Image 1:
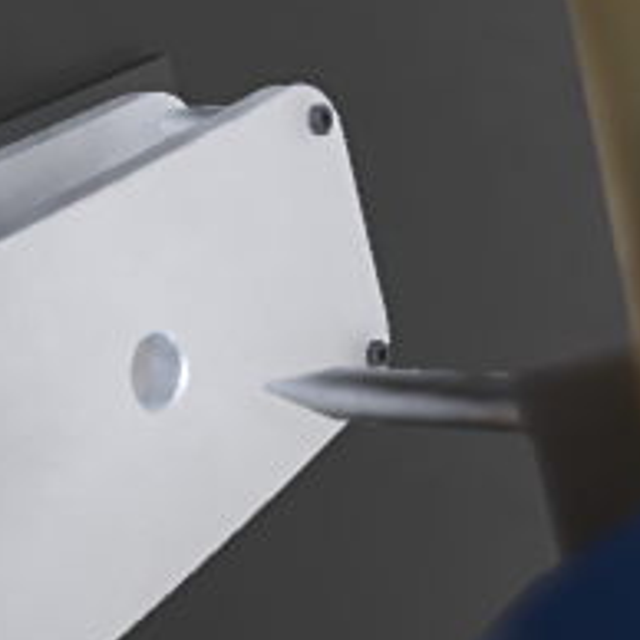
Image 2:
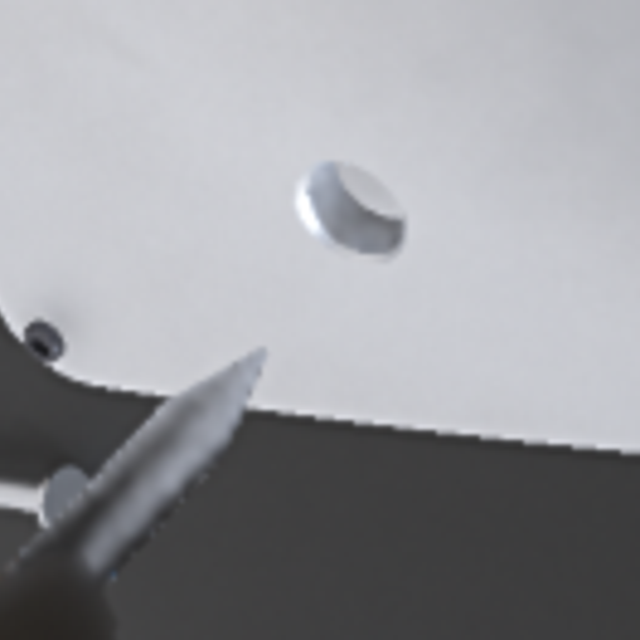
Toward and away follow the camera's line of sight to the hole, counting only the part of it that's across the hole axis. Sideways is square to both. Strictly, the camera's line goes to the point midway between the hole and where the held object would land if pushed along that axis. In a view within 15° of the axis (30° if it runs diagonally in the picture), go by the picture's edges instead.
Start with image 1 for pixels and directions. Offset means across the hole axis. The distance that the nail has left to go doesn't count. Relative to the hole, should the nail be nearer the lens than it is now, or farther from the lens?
Farther
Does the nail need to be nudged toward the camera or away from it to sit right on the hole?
Away from it
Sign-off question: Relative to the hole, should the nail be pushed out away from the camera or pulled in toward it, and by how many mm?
Out away from the camera, 1.3 mm
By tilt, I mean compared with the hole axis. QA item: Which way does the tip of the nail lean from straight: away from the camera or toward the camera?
The tip leans 2° toward the camera.
